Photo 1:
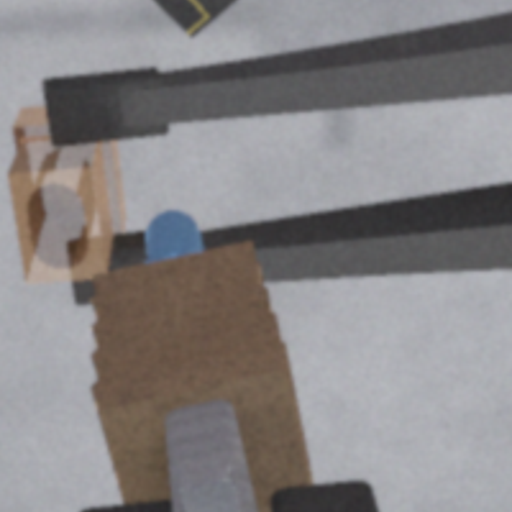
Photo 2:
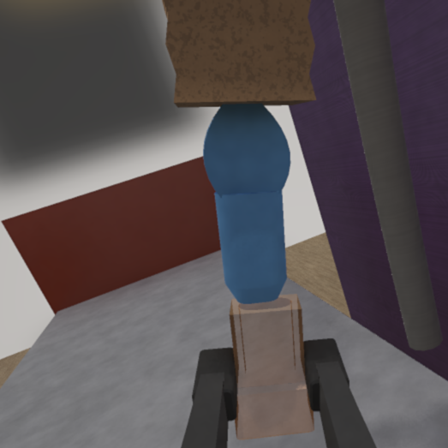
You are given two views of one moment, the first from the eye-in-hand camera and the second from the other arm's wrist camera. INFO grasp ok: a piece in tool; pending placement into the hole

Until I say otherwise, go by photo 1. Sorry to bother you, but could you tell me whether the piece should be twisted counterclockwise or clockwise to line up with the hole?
Clockwise

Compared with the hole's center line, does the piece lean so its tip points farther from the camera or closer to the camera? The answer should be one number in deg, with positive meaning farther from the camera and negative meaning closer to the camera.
1
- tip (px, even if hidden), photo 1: (175, 243)
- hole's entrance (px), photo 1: (57, 227)
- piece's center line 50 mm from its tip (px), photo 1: (200, 394)
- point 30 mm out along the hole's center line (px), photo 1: (36, 305)
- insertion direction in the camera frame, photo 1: [-0.09, -0.45, 0.89]
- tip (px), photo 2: (257, 298)
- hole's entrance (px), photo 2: (265, 303)
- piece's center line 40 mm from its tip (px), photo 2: (239, 76)
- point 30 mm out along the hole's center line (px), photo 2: (254, 177)
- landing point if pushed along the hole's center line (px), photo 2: (260, 330)
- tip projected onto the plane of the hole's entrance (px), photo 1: (175, 226)
